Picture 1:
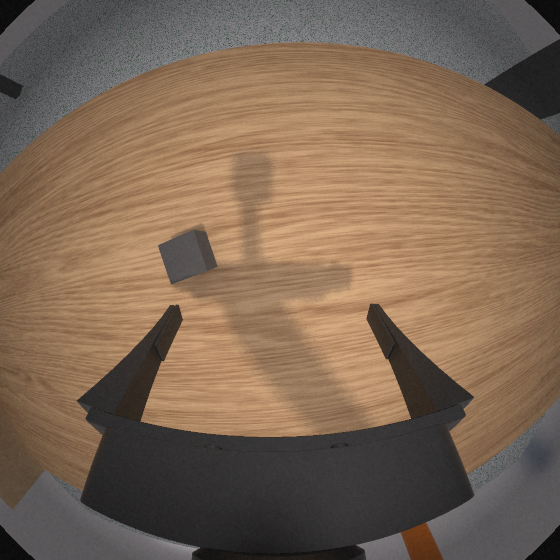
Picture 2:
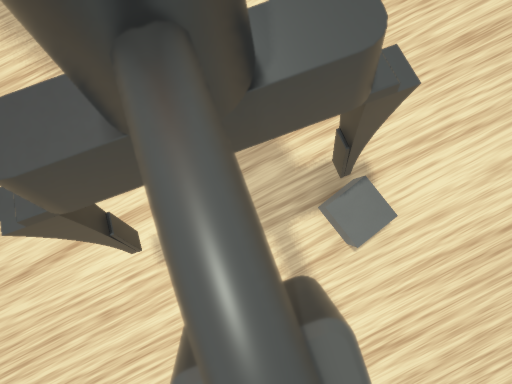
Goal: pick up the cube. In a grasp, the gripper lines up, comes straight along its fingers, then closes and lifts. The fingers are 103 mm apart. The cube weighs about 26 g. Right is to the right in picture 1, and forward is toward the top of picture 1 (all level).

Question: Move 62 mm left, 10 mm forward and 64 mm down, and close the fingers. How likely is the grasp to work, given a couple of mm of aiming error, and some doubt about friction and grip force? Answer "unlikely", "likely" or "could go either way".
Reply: could go either way

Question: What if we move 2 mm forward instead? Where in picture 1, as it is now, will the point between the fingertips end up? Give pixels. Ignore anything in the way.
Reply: [274, 310]

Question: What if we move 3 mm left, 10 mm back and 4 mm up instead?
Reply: [269, 334]
